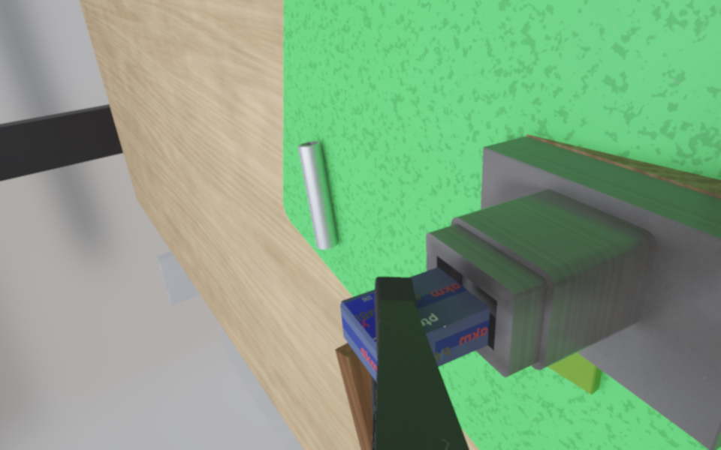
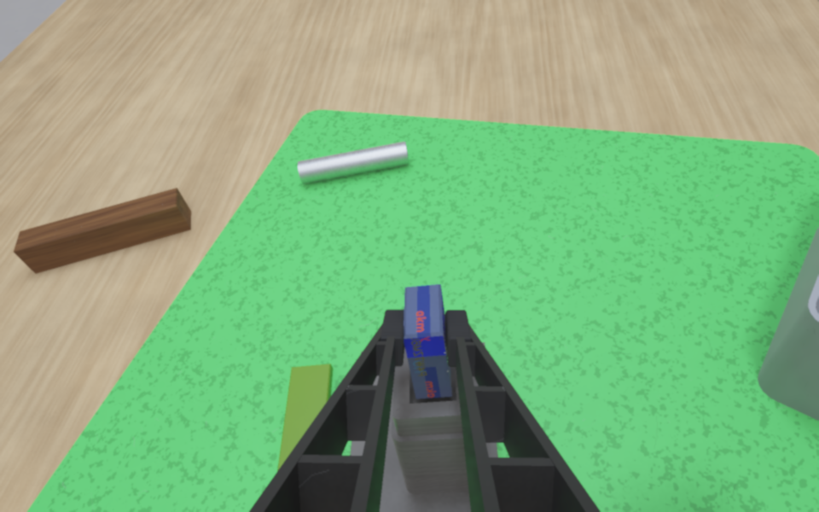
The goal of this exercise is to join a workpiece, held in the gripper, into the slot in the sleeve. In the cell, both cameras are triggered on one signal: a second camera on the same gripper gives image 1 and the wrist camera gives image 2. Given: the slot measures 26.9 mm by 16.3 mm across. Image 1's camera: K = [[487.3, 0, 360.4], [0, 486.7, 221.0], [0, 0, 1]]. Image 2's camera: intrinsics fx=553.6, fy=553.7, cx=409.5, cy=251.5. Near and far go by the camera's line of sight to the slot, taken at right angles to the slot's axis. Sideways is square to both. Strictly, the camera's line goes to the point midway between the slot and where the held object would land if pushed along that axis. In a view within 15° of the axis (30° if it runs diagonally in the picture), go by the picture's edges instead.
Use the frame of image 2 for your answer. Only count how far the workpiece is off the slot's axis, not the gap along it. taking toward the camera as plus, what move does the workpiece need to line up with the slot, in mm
-1.8 mm
